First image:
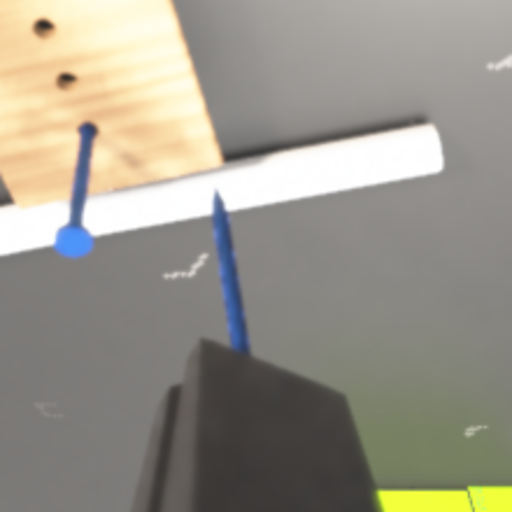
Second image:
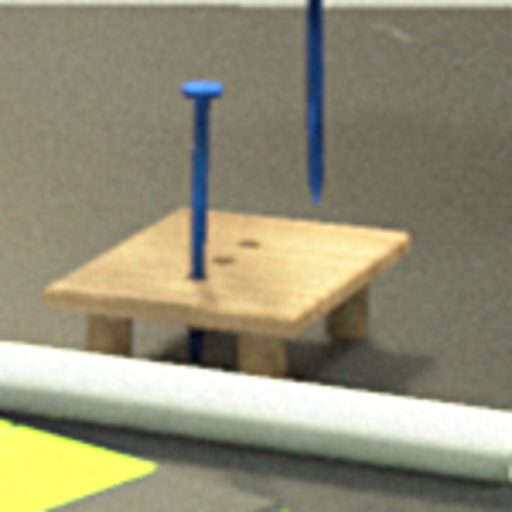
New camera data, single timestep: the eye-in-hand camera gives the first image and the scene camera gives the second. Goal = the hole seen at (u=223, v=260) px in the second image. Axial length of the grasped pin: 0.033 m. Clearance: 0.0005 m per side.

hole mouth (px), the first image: (67, 81)
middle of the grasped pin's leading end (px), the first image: (215, 185)
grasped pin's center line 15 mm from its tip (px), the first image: (231, 287)
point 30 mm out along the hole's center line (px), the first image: (37, 243)
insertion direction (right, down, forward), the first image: [-0.07, -0.62, 0.78]
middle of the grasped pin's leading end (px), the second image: (316, 204)
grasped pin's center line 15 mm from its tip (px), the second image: (314, 77)
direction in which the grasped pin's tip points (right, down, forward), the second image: [-0.03, 0.94, 0.34]
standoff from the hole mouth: 11 mm
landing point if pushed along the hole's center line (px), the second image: (313, 304)
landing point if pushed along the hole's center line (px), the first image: (212, 132)

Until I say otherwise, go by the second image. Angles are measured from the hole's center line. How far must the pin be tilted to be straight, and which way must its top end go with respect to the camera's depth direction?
11.7 degrees, top end away from the camera

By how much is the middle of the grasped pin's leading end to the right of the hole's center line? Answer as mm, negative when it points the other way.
10

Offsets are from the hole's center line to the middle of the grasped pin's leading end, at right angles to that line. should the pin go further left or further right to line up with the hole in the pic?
further left

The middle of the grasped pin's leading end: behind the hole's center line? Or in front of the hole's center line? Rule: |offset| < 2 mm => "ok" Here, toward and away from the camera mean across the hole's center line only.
in front

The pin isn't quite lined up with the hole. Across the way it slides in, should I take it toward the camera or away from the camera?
away

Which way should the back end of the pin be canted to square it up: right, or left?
It should be canted right.

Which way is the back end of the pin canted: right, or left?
It's canted left.

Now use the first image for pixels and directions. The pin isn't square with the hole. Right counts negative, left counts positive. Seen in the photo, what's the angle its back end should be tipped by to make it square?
6.1°

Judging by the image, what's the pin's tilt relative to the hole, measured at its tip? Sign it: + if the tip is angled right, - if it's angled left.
-6.1°

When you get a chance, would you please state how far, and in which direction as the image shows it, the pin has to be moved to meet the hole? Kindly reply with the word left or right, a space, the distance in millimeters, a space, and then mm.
left 19 mm

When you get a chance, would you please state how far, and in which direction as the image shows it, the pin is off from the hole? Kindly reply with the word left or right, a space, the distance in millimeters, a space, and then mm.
right 19 mm
